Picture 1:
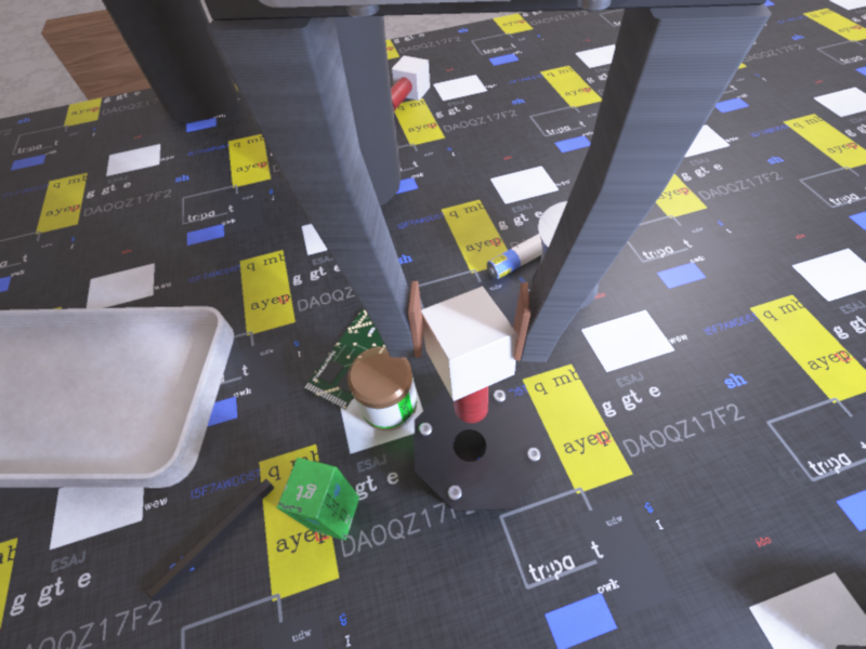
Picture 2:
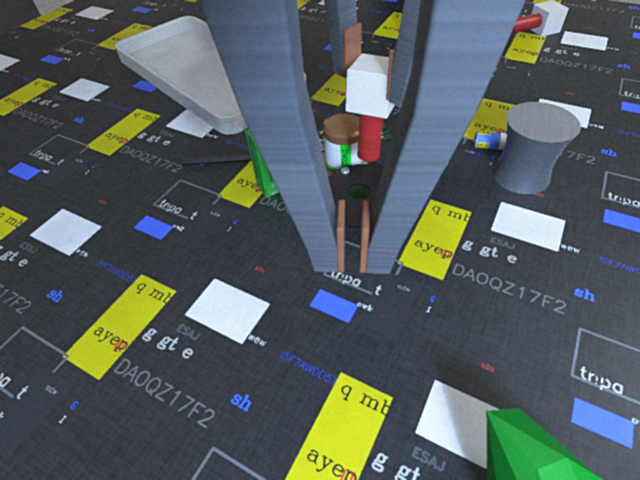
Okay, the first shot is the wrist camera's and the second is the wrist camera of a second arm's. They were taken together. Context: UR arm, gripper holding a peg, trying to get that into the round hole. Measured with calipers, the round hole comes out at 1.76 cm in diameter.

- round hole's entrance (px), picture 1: (469, 445)
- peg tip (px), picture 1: (471, 407)
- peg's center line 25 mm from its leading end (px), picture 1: (469, 379)
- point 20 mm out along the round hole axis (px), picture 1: (470, 431)
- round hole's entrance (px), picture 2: (359, 191)
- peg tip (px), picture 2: (368, 155)
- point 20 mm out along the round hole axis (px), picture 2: (359, 170)
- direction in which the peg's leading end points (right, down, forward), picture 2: [0.01, 0.72, 0.70]
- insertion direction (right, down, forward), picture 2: [0.05, 0.64, 0.76]
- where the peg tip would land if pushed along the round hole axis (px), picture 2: (366, 185)
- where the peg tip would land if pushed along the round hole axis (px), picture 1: (470, 430)
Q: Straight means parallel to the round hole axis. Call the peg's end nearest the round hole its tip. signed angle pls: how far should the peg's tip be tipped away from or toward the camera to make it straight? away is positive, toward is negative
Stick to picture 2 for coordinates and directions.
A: +6°
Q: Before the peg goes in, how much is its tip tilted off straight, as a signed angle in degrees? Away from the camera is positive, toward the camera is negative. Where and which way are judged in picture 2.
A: -6°
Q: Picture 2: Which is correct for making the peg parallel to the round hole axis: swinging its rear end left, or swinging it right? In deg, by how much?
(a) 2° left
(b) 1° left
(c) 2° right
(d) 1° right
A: a
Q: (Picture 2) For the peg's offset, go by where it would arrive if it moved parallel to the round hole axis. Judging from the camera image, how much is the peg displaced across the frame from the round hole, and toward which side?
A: 6 mm toward the right
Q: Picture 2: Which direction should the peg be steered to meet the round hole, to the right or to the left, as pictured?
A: It should be steered to the left.
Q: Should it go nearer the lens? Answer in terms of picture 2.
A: Yes
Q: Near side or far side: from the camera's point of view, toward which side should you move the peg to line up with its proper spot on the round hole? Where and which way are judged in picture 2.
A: Near side
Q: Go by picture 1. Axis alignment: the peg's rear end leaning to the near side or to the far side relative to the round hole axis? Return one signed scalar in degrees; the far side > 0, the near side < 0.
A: 5
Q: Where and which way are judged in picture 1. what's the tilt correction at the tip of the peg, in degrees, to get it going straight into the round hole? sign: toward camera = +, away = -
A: -5°
